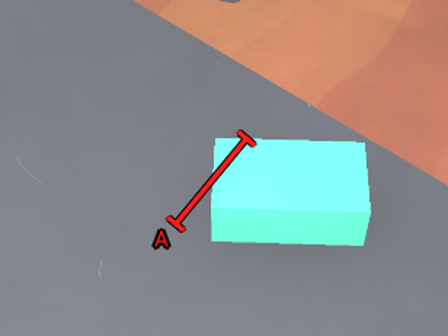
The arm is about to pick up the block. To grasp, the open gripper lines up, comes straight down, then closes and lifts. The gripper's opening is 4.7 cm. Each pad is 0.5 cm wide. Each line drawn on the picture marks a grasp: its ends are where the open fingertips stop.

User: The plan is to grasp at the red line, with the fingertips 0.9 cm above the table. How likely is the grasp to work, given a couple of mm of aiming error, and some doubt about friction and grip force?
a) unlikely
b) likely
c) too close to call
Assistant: a
